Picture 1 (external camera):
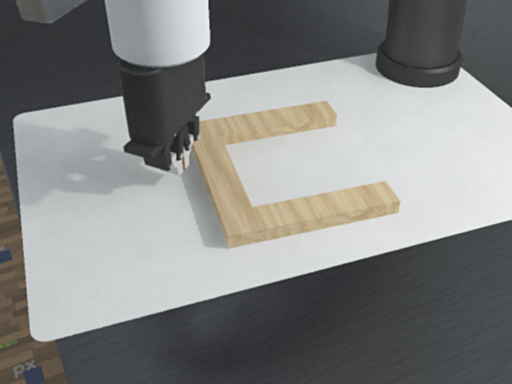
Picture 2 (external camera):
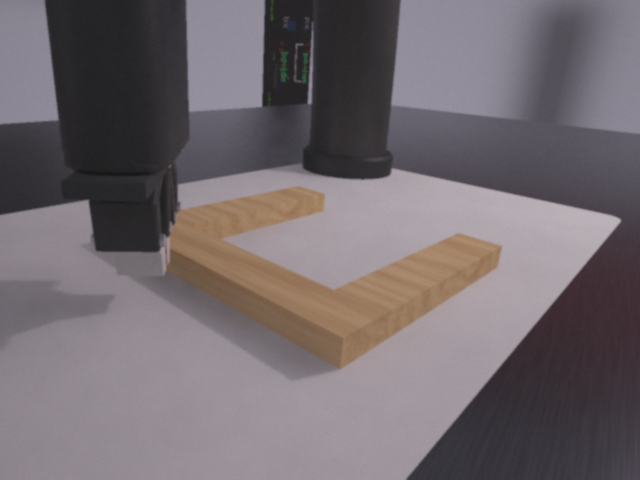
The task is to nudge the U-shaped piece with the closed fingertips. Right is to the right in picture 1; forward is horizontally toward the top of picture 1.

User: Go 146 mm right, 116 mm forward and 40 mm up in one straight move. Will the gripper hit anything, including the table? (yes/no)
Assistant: no
